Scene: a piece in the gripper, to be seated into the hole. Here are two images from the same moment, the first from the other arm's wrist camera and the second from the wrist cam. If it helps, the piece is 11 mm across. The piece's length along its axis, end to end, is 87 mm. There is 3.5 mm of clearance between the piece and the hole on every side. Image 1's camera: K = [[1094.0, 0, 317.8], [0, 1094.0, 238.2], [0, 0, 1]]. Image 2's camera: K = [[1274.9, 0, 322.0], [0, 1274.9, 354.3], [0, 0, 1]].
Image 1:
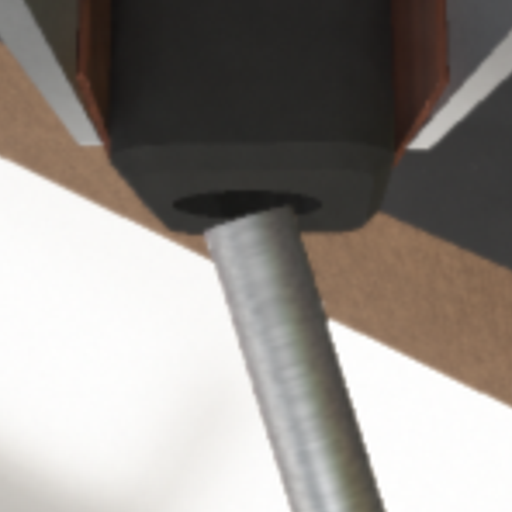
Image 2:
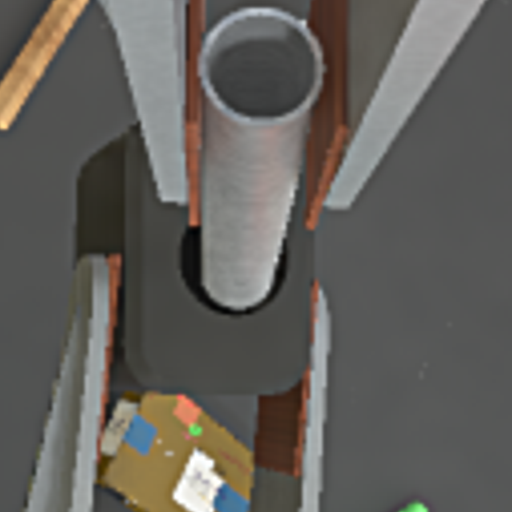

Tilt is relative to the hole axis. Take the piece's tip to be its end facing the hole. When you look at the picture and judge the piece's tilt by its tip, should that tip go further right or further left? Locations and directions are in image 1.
The tip should go further right.

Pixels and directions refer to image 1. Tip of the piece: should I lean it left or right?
Right.

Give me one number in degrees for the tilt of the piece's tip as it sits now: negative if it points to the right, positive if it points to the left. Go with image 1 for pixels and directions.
+17°

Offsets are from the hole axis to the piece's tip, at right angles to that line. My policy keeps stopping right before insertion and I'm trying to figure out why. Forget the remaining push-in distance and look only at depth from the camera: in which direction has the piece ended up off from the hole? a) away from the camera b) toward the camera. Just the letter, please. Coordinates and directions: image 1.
b

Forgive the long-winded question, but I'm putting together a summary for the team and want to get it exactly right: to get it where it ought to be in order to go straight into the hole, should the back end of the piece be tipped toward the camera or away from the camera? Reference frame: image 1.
Toward
